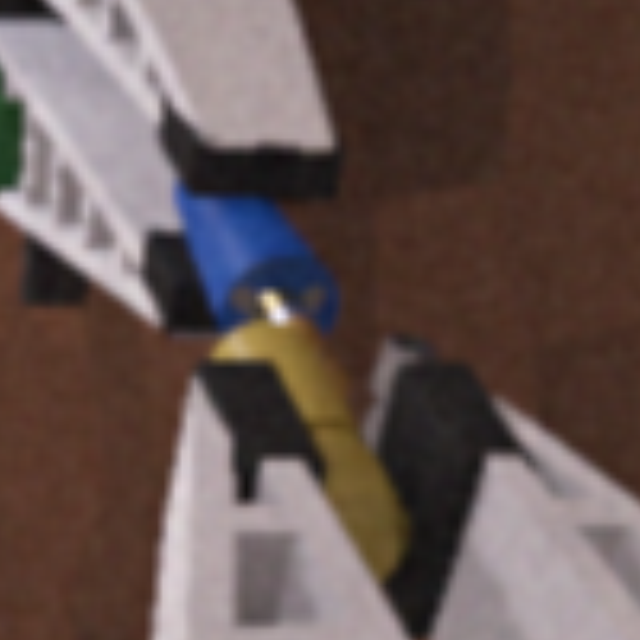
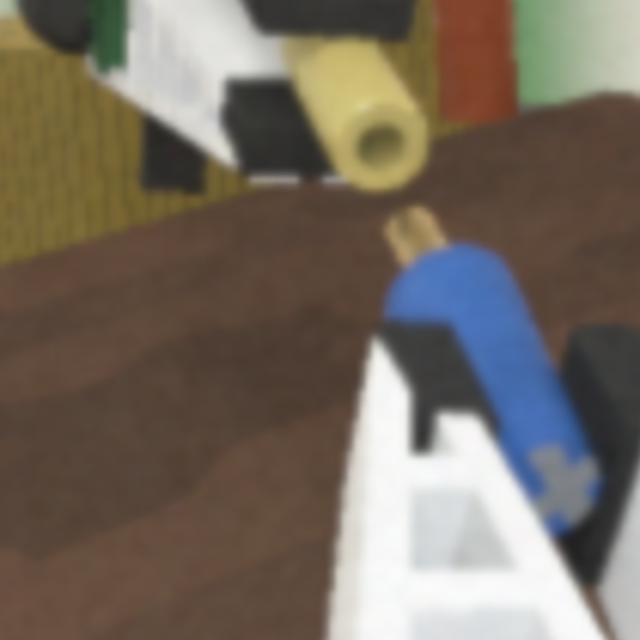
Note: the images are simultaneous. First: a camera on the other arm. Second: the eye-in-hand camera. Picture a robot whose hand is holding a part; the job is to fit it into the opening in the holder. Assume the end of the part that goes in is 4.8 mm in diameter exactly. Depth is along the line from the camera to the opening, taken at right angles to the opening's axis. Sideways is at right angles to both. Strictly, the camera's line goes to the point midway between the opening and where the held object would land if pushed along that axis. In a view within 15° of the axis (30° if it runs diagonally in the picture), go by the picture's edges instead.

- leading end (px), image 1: [325, 391]
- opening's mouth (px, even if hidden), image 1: [260, 367]
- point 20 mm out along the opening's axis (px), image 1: [205, 262]
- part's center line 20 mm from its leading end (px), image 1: [267, 286]
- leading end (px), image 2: [410, 227]
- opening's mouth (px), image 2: [381, 147]
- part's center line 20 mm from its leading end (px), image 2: [465, 333]
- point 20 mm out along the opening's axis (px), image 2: [436, 244]
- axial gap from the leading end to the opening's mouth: 0.20 cm
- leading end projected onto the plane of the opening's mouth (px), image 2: [405, 218]
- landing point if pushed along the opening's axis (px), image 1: [332, 402]
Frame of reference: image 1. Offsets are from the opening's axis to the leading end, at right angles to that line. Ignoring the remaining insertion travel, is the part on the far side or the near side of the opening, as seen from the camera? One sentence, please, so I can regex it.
It is on the far side.
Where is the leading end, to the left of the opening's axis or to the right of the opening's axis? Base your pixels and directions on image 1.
right
